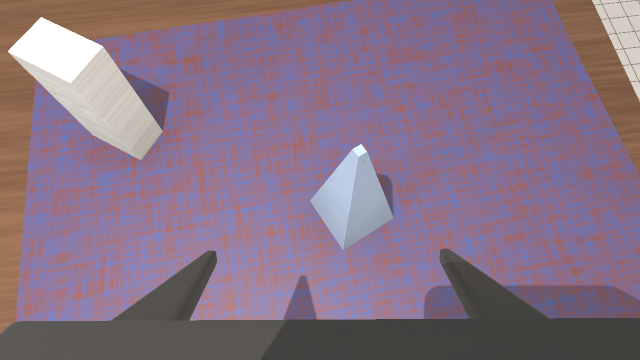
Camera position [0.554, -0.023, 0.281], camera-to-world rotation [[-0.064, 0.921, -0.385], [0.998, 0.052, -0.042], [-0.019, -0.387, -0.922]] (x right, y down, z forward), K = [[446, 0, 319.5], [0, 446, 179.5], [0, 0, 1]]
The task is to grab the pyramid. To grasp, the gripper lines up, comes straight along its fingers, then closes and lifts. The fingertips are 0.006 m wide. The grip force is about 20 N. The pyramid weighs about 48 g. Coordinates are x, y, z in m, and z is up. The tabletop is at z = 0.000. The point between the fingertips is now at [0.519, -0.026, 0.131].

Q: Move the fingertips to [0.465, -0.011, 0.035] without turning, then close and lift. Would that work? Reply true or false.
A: false

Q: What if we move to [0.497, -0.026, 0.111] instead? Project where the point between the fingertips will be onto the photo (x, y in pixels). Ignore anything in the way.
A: [331, 212]

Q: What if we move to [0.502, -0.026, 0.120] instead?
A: [330, 218]

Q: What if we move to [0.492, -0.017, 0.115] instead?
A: [353, 197]

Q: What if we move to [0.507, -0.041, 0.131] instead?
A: [285, 218]
